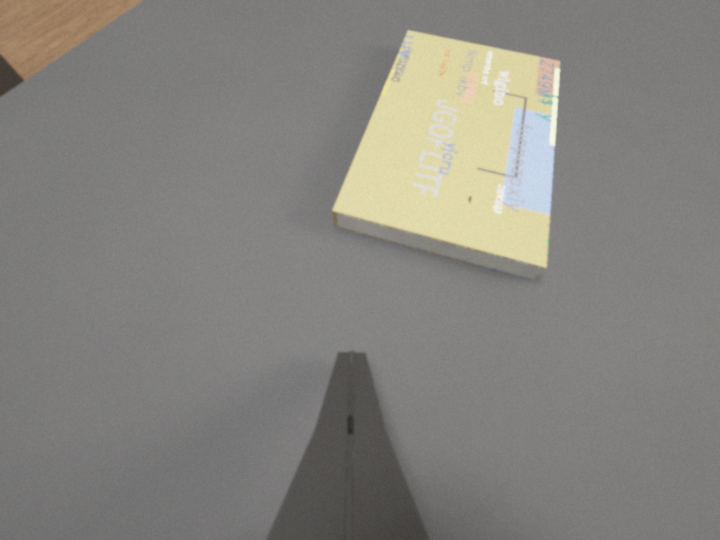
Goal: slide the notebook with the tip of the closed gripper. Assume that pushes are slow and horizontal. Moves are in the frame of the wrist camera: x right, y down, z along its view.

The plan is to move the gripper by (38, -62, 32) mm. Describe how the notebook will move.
It slides along with almost no turn.
